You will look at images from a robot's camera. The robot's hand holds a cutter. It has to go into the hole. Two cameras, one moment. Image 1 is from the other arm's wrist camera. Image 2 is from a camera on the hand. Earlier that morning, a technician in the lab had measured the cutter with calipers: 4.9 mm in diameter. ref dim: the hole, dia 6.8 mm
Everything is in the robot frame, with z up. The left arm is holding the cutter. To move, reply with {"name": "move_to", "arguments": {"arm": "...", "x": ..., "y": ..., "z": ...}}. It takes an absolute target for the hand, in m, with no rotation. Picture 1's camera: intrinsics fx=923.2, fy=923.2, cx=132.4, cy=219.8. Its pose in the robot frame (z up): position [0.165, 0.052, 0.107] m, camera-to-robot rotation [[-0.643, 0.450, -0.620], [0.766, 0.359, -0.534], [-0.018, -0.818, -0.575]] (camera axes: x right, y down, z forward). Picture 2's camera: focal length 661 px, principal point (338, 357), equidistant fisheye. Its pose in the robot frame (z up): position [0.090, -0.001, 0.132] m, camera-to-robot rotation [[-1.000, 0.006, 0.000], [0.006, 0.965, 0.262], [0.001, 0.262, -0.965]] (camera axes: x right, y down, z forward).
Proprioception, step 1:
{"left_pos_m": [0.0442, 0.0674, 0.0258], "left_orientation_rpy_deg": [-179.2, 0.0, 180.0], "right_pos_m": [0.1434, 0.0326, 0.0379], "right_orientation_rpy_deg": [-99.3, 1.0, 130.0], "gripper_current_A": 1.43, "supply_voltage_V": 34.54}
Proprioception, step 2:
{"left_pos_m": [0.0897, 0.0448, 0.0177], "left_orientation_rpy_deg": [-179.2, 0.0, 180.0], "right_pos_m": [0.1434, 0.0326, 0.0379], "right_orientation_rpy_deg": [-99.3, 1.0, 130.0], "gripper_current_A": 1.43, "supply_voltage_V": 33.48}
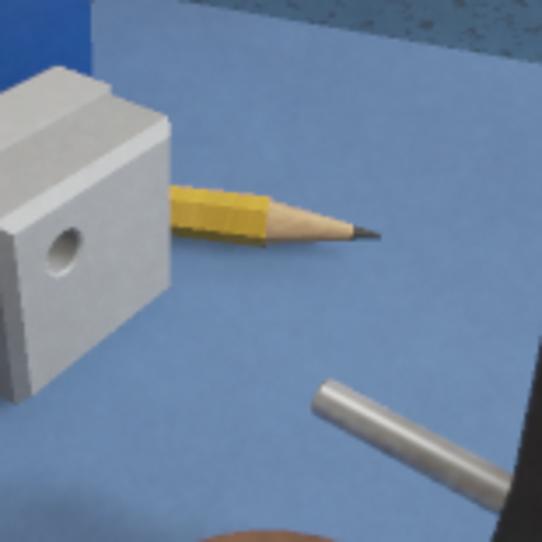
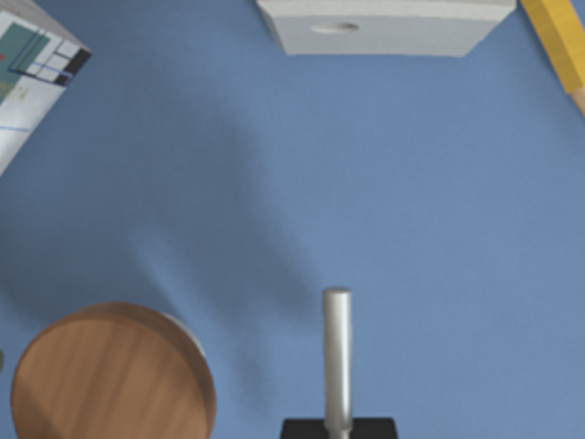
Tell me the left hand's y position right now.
0.0448 m
